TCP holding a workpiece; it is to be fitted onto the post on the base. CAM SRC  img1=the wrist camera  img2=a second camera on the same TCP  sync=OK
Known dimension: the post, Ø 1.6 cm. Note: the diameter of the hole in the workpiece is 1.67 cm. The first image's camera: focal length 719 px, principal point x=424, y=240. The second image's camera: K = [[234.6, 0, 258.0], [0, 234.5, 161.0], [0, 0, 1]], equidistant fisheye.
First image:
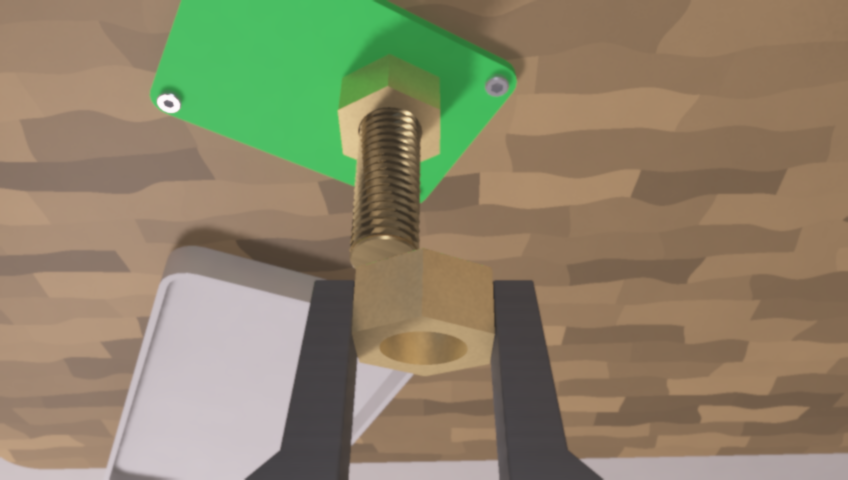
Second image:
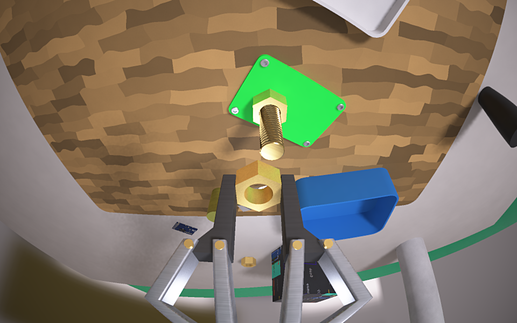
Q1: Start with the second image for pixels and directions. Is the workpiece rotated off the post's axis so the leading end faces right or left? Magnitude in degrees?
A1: left, 1 degree
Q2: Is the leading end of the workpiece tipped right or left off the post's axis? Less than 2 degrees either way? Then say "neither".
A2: neither
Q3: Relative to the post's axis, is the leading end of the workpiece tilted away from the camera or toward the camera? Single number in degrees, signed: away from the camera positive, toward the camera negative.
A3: 10
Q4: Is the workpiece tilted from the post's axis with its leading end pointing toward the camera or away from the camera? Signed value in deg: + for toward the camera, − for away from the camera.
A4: -10
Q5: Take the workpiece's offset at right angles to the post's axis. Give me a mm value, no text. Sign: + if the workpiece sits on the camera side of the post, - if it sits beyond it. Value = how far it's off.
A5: -9
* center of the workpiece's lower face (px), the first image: x=424, y=284
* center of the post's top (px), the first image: x=384, y=260
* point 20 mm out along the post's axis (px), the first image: x=380, y=337
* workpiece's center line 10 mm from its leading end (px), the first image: x=423, y=331
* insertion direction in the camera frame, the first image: [0.00, -0.76, 0.65]
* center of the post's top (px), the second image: x=272, y=152
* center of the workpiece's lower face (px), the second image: x=258, y=179
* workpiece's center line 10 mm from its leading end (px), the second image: x=258, y=190
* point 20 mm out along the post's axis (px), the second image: x=273, y=176
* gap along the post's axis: 14 mm
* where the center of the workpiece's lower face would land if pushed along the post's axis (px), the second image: x=258, y=162
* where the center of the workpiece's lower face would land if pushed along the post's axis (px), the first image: x=424, y=231
